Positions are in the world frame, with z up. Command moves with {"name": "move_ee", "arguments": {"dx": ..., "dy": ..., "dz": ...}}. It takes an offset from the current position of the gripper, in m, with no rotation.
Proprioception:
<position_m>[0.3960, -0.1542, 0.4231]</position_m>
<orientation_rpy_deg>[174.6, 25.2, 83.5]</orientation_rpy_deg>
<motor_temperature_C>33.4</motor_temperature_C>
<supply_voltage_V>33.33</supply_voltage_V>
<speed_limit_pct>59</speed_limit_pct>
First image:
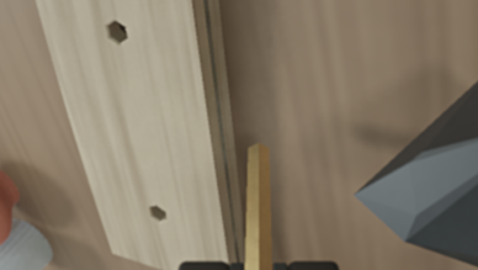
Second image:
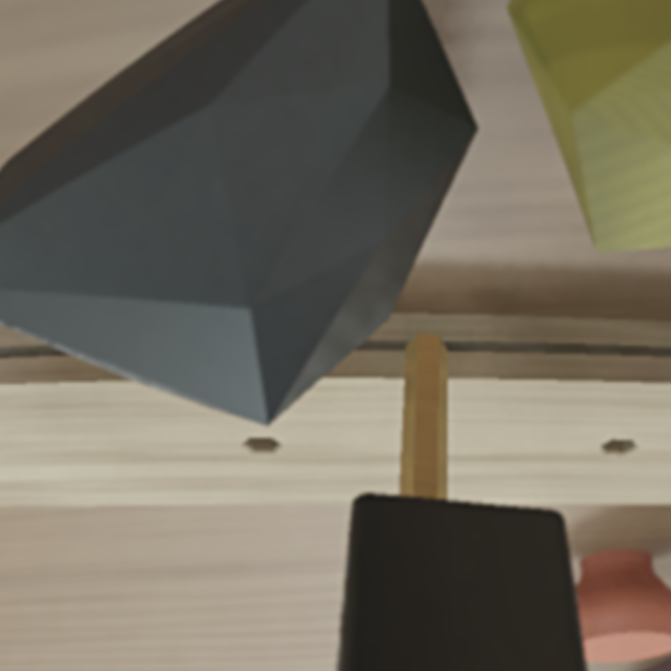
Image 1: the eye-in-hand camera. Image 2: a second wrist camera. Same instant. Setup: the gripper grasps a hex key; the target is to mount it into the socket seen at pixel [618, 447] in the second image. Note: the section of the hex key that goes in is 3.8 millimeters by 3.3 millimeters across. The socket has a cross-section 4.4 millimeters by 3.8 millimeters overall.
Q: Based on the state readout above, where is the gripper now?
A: [0.3960, -0.1542, 0.4231]
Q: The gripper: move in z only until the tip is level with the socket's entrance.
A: {"name": "move_ee", "arguments": {"dx": 0.0000, "dy": 0.0000, "dz": -0.0026}}
